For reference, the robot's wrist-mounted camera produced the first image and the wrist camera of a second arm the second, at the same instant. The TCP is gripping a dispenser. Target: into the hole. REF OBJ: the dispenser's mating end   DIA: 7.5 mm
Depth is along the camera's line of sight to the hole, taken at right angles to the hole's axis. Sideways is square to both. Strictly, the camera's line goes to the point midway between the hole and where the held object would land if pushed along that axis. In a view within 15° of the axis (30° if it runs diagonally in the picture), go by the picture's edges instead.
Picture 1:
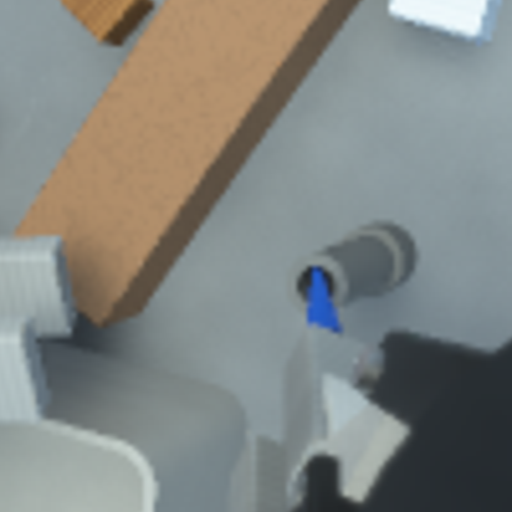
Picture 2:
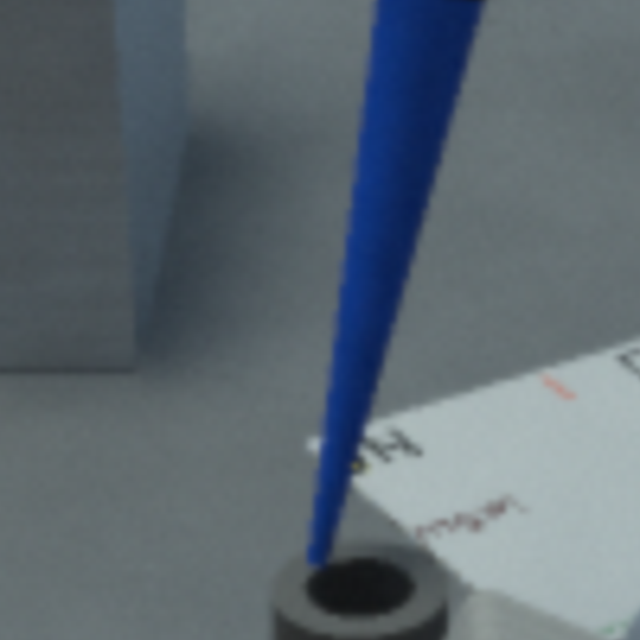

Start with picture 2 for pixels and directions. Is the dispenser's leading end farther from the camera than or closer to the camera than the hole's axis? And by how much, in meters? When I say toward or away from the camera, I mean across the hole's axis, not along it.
farther, 0.0008 m

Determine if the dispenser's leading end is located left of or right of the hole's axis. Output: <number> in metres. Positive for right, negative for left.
-0.0030

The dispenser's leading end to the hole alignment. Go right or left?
right

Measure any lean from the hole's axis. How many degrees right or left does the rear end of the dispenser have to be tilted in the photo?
12° left.

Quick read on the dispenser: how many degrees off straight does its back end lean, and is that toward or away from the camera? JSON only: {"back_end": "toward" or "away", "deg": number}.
{"back_end": "away", "deg": 18}

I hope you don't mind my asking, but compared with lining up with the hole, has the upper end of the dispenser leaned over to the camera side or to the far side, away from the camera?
Far side

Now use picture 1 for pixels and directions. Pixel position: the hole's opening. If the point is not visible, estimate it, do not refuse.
(316, 285)

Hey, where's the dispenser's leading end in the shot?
(316, 271)

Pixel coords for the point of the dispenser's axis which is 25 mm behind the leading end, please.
(321, 315)

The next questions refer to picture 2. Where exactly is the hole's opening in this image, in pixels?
(360, 587)

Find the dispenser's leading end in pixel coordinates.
(317, 564)

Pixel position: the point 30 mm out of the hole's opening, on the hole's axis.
(351, 215)

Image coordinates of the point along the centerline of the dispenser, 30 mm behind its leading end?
(397, 161)

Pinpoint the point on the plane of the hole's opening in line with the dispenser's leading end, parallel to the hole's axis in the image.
(317, 583)

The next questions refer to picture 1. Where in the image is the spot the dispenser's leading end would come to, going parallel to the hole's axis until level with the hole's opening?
(319, 270)

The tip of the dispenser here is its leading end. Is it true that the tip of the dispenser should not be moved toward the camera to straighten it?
No
